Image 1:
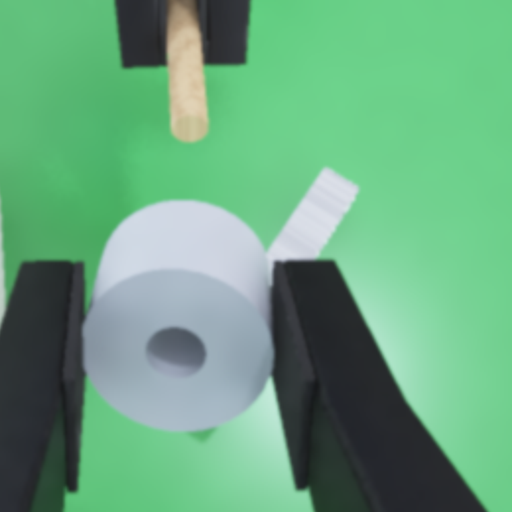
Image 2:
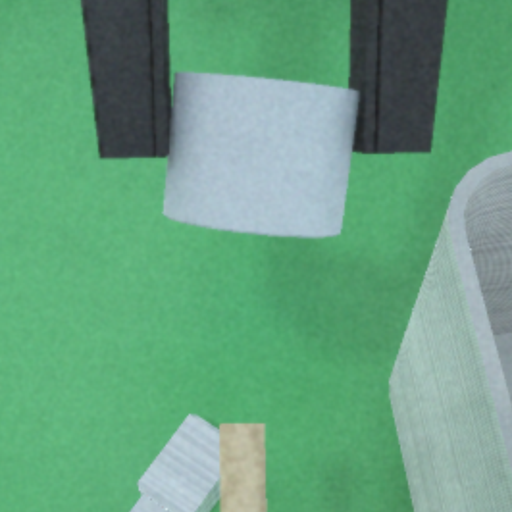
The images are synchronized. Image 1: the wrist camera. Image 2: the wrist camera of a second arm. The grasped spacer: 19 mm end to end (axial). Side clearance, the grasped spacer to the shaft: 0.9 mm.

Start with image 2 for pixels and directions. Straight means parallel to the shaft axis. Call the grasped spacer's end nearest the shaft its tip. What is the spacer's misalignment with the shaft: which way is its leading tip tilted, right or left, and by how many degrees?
Left, 7 degrees
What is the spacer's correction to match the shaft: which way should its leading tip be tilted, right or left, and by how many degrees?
Right, 7 degrees
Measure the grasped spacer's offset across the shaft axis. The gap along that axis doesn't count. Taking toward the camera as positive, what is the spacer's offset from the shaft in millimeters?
-3 mm
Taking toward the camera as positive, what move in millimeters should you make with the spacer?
3 mm
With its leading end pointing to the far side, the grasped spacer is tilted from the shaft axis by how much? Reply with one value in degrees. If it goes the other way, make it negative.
20
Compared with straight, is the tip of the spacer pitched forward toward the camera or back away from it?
The tip is pitched back away from the camera.
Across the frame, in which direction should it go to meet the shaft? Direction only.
left
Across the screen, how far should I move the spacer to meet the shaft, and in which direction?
2 mm to the left
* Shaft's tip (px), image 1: (189, 128)
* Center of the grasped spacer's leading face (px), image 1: (185, 275)
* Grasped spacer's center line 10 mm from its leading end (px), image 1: (180, 314)
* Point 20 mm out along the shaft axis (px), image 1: (196, 220)
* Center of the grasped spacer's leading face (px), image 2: (251, 223)
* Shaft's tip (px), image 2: (241, 423)
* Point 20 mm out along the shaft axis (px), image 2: (239, 275)
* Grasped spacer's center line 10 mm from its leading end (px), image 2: (259, 149)
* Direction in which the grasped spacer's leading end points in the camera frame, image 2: [-0.10, 0.95, 0.28]
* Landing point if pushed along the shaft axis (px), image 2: (255, 424)
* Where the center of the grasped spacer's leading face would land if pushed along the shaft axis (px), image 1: (177, 141)
